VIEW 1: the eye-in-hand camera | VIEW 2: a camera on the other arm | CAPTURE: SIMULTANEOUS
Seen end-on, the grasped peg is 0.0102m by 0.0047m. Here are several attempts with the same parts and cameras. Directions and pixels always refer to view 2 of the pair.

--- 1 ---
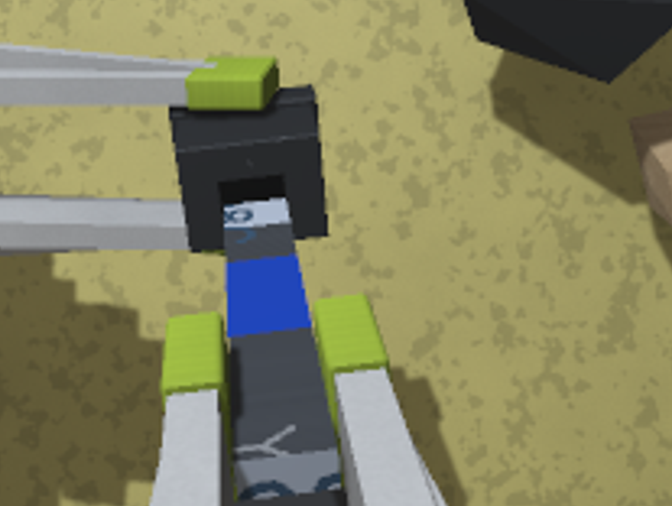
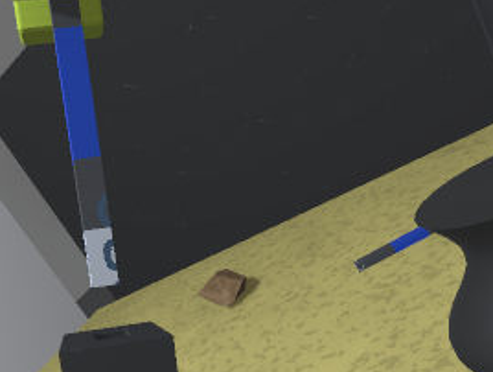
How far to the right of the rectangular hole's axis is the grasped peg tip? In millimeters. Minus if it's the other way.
0.0
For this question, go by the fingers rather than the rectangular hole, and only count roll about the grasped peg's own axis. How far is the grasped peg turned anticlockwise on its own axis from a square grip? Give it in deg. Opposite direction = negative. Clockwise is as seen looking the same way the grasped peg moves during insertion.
0.0
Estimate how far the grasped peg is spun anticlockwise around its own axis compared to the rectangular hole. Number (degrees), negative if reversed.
0.0

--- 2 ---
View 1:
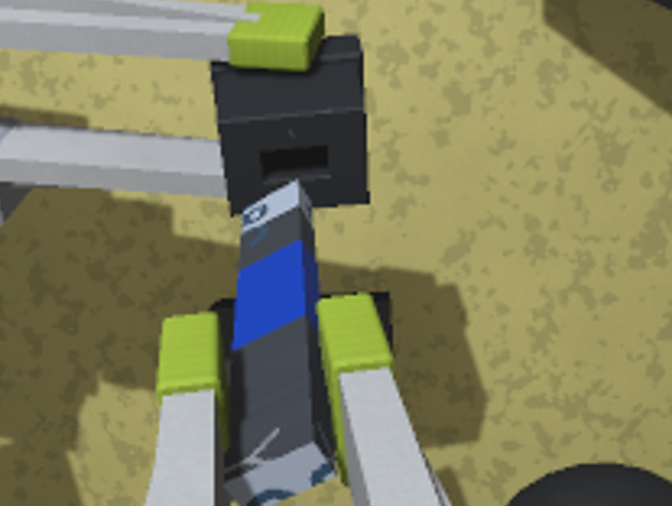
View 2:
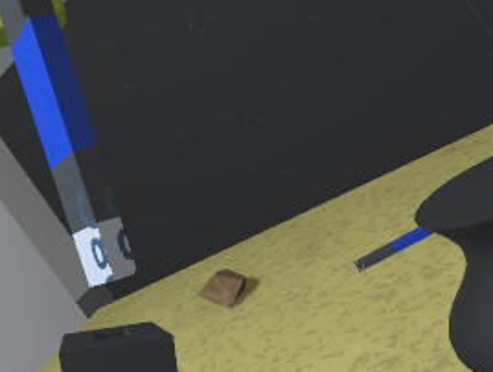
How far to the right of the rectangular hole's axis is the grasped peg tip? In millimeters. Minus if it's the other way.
1.7
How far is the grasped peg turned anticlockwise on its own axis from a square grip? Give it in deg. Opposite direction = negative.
24.2
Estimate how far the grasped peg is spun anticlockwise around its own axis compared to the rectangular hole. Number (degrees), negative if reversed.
24.5

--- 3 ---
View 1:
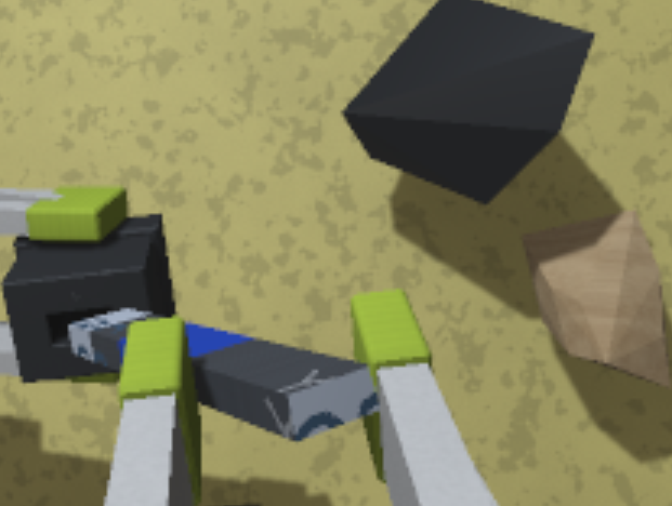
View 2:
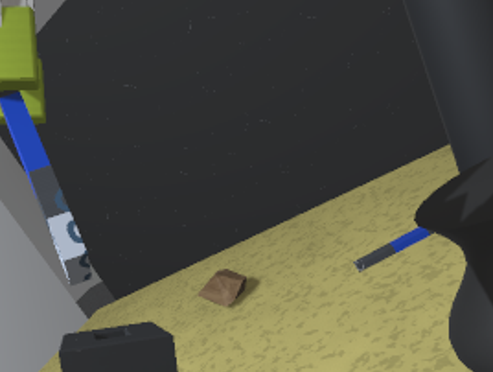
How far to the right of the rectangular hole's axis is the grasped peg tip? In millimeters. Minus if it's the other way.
-4.4
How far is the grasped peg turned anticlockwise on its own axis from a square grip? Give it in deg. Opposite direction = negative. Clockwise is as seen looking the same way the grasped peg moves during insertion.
3.4
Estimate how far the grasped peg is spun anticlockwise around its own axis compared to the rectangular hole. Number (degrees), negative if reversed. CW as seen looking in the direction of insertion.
0.3

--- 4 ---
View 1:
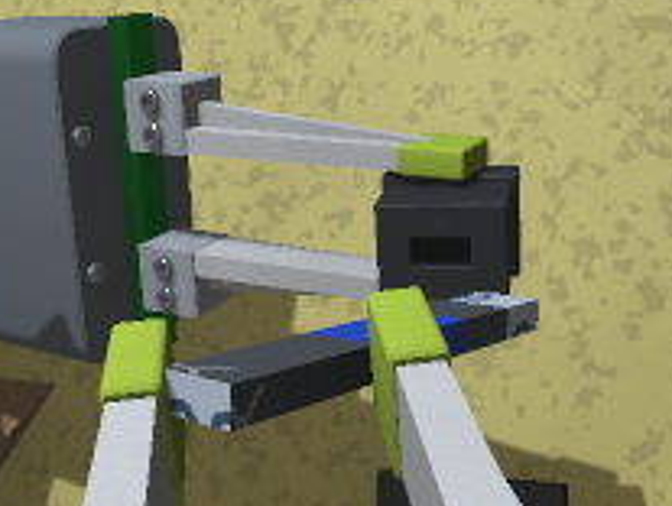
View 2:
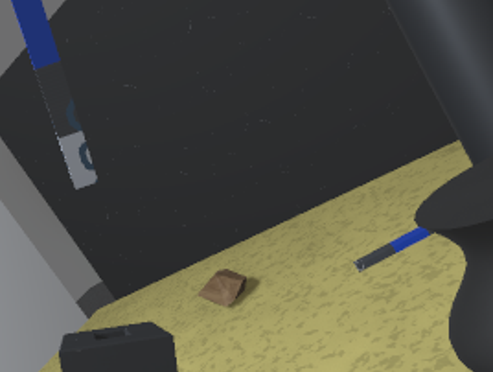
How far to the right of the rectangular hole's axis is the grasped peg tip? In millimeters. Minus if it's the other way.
-0.9
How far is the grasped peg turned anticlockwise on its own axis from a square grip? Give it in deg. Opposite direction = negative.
-9.6
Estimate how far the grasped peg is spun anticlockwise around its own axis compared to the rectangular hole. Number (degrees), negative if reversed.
0.0
